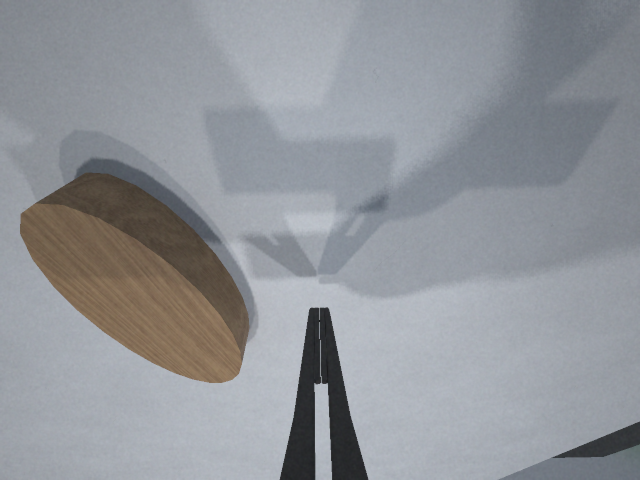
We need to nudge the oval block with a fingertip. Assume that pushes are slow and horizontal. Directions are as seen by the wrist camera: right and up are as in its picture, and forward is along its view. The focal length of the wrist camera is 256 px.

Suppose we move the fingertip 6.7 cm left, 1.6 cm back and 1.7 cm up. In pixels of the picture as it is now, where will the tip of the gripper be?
[149, 277]

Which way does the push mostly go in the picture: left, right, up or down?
left

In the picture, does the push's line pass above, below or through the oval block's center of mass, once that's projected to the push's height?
Above it

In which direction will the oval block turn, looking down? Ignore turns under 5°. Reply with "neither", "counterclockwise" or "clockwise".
counterclockwise
